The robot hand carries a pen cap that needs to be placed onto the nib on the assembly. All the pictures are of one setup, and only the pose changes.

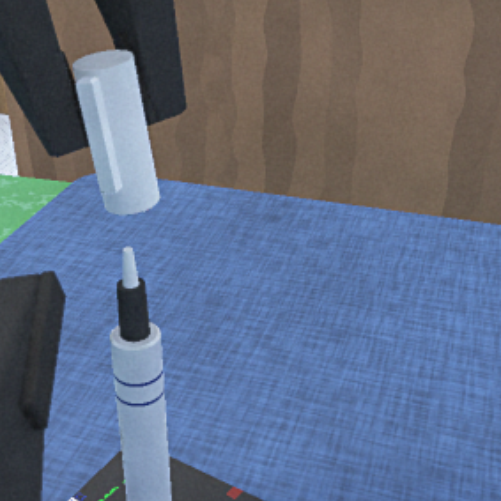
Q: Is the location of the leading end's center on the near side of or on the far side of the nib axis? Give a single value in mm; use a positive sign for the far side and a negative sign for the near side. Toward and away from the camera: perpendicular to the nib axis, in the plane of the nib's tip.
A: -1
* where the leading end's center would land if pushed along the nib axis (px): [136, 250]

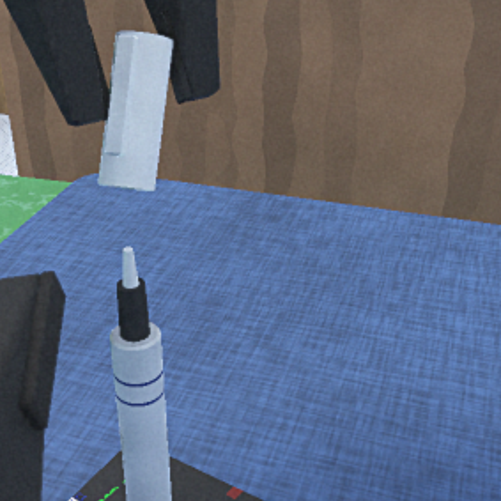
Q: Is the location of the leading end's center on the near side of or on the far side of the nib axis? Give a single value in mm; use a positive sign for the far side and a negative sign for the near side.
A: -1
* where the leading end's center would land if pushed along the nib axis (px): [131, 252]

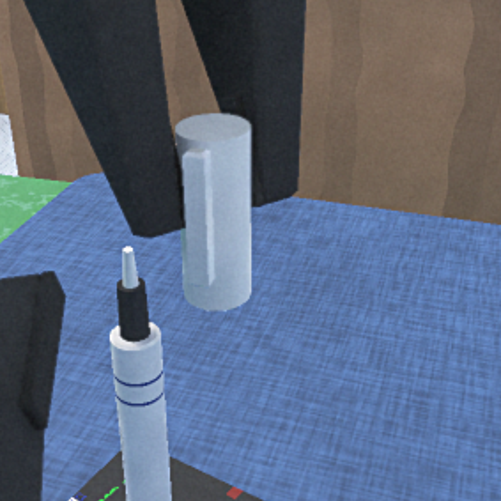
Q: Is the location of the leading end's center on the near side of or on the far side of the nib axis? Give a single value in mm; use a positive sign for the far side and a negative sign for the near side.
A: -31
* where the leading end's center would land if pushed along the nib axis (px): [218, 337]

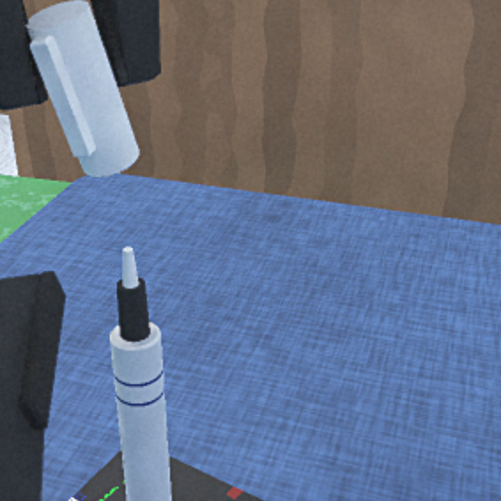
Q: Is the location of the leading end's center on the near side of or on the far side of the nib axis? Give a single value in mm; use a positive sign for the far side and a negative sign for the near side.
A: -4
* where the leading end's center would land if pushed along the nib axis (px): [120, 260]

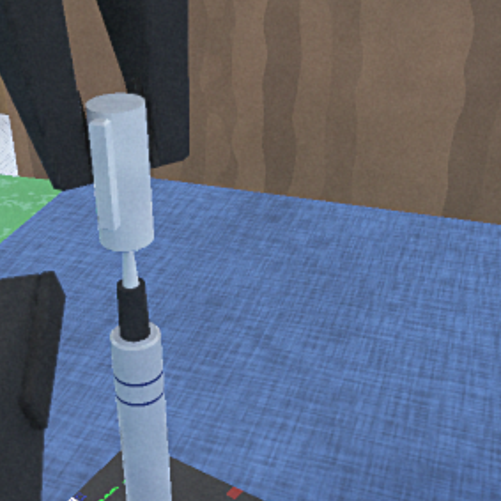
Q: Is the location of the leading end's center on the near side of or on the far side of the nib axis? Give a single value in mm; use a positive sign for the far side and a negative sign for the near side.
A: 0
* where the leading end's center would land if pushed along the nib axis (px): [127, 249]

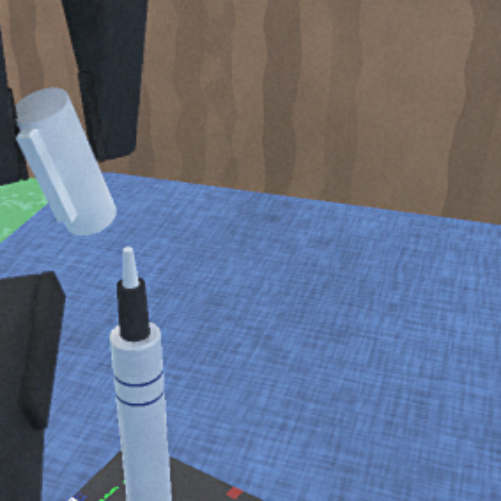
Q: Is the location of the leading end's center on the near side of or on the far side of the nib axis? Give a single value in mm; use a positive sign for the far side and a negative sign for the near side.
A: 7
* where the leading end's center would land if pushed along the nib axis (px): [93, 235]

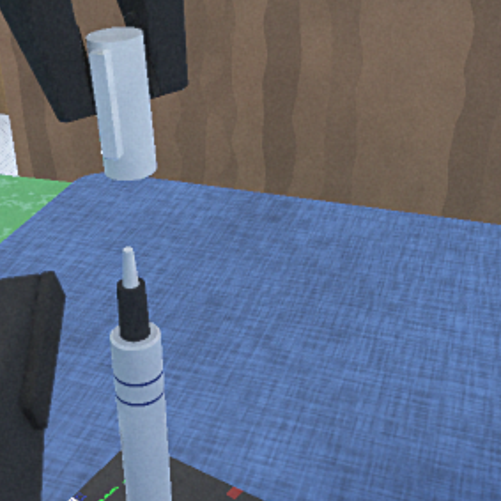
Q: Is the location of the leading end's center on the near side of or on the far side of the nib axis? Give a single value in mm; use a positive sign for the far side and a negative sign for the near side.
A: 12
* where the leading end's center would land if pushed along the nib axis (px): [134, 219]
